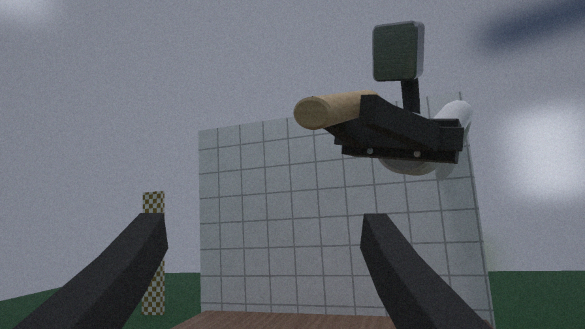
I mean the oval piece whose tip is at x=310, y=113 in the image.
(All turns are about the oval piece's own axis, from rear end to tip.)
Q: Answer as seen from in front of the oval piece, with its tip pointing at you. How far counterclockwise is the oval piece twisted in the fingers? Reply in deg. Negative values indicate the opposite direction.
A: 0
